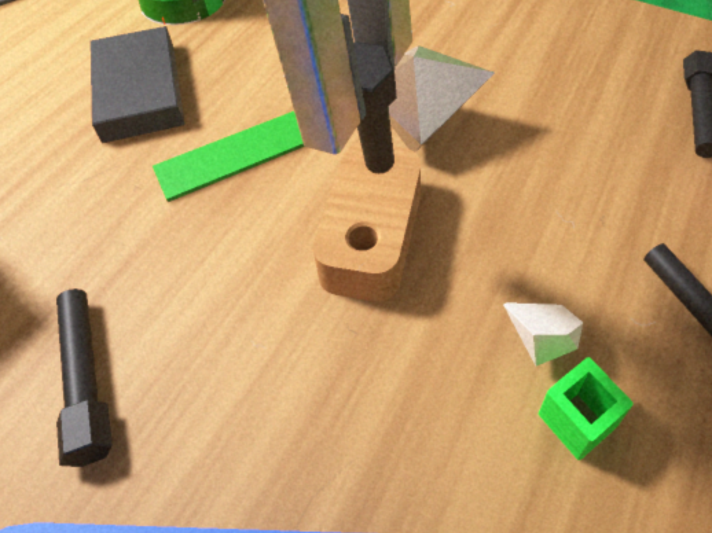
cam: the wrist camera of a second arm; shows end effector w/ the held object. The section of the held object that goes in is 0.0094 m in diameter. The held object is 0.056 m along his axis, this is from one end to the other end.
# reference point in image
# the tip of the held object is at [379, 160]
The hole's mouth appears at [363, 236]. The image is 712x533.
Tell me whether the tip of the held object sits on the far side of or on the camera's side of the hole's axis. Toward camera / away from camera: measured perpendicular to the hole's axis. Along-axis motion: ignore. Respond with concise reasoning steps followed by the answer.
Lower end at [379, 160], hole at [363, 236]
Gap along the axis ≈ 30.8 mm
Pushed straight in, it lands at [382, 217]
Its miss has a component of 17.2 px away from the camera
Scale that way ≈ 2.4 px/mm
Offset = 17.2 / 2.4 = 7.2 mm
Answer: far side
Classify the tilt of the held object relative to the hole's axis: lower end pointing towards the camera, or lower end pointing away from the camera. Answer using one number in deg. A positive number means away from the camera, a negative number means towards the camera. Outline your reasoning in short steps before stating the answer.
If it were straight, the held object would be seen about 41° from end-on
It's seen about 24° from end-on
Its rear end leans 41 - 24 = 17° towards the camera, so its lower end points away from the camera
Answer: 17
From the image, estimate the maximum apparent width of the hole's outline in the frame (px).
30
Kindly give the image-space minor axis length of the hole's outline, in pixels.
25
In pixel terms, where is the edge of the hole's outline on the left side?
[348, 237]
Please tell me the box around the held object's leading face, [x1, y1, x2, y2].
[364, 146, 394, 174]
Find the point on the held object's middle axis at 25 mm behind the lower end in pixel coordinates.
[373, 124]
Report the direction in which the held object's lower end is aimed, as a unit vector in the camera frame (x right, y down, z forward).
[0.03, 0.40, 0.92]
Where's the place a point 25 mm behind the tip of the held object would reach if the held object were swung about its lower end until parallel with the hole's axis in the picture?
[376, 102]
